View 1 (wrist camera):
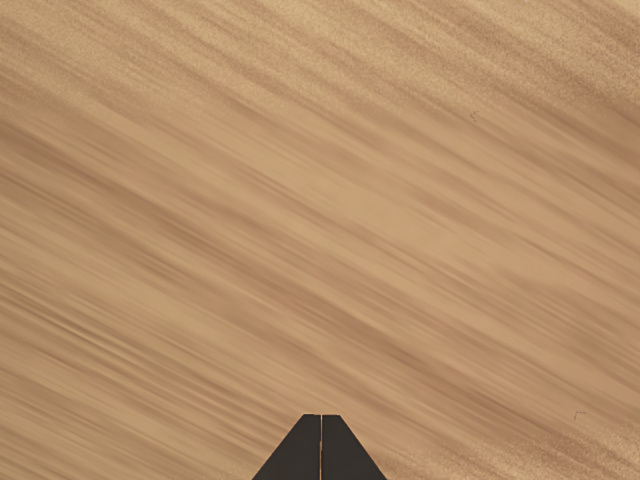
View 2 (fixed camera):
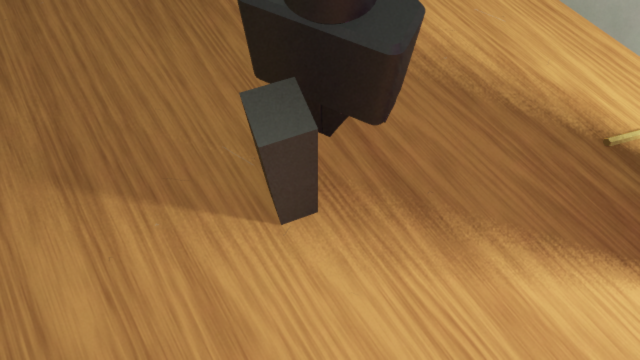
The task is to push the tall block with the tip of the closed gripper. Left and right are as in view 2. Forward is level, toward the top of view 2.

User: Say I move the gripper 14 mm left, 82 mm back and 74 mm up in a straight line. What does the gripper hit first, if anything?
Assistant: The tall block
